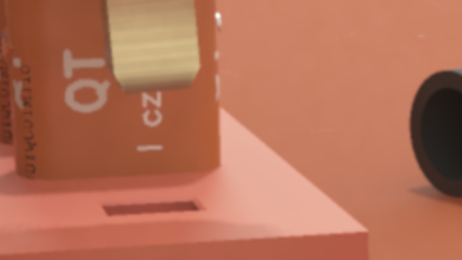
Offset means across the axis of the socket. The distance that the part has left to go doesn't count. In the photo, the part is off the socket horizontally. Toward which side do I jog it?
The left side
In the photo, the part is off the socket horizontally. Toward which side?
The right side
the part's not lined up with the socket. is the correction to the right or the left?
to the left
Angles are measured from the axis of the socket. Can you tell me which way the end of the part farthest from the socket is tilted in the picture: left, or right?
Left
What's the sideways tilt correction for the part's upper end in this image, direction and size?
Right, 3°
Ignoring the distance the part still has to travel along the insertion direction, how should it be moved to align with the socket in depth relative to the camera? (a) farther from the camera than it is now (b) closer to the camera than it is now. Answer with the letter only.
a
